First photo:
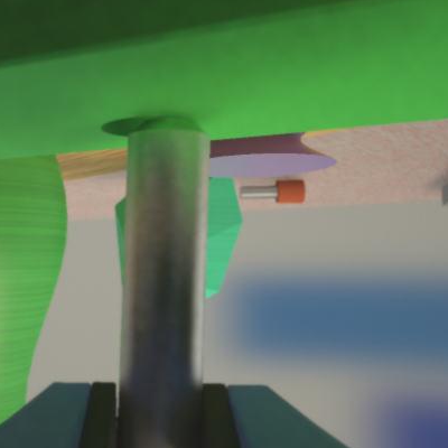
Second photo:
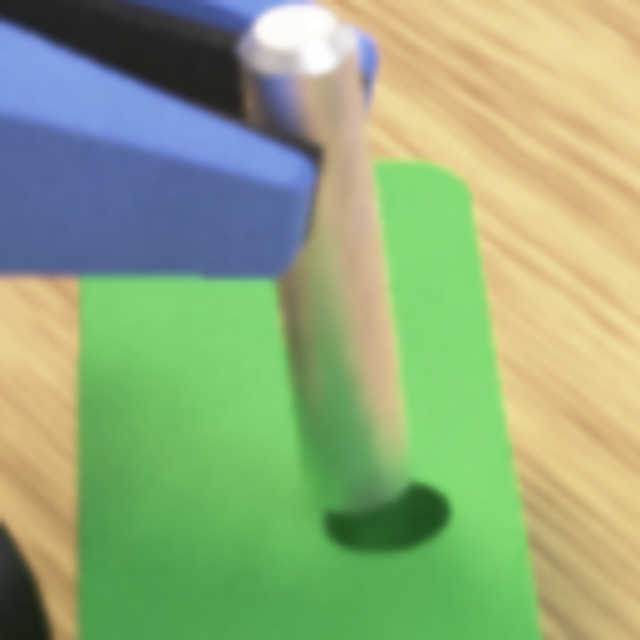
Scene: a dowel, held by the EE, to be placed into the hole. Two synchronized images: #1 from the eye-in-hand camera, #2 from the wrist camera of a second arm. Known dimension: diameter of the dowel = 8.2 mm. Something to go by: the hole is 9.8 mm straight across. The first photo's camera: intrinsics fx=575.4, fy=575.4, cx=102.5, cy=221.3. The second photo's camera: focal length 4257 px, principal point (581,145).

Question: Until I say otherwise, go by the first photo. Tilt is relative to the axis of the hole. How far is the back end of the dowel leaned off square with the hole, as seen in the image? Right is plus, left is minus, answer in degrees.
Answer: -3°
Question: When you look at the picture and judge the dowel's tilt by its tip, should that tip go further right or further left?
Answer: The tip should go further left.
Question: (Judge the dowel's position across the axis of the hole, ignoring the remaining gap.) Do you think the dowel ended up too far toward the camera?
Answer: Yes
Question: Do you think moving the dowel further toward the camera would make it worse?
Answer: Yes
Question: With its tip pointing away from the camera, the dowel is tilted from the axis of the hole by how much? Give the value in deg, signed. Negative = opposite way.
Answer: 0
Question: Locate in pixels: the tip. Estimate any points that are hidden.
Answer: (169,123)
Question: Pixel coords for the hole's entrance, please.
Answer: (146,127)
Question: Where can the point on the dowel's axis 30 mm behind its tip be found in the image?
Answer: (159,425)
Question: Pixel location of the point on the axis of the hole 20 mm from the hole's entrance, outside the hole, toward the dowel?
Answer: (148,317)
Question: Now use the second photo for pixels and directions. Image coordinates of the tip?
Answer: (359,493)
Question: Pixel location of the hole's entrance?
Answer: (387,516)
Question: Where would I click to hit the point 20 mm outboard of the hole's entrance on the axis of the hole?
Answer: (358,286)
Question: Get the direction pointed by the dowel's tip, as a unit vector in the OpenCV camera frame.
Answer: [0.08, 0.84, 0.53]
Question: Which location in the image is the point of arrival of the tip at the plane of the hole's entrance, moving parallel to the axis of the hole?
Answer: (360,496)
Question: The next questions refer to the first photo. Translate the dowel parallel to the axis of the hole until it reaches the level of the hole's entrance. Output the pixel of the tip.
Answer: (169,121)
